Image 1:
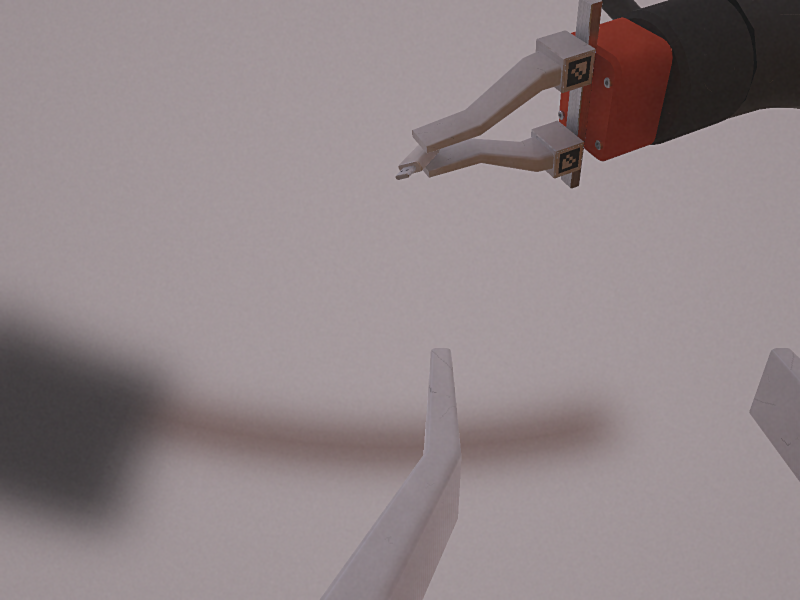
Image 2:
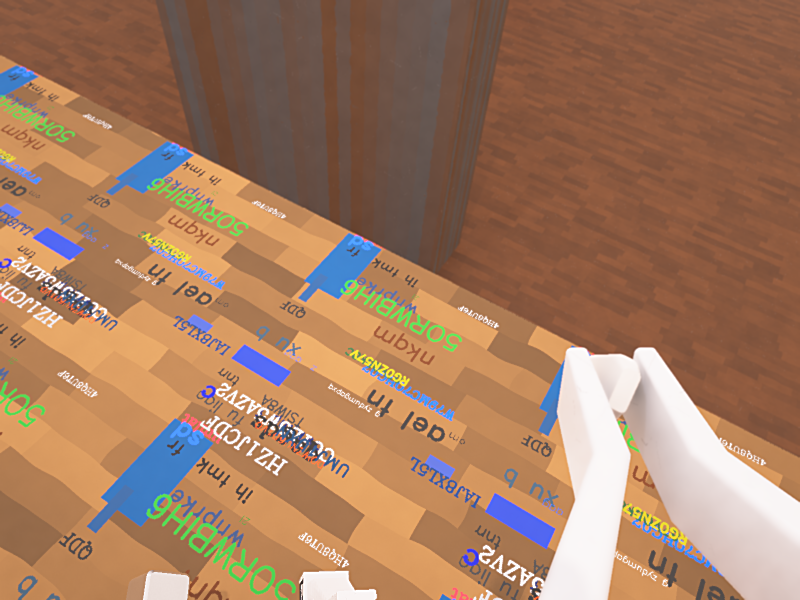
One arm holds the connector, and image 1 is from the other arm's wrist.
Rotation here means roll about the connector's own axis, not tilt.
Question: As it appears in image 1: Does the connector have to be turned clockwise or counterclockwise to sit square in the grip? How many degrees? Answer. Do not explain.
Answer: 26.6 deg clockwise
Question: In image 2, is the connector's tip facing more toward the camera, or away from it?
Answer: away
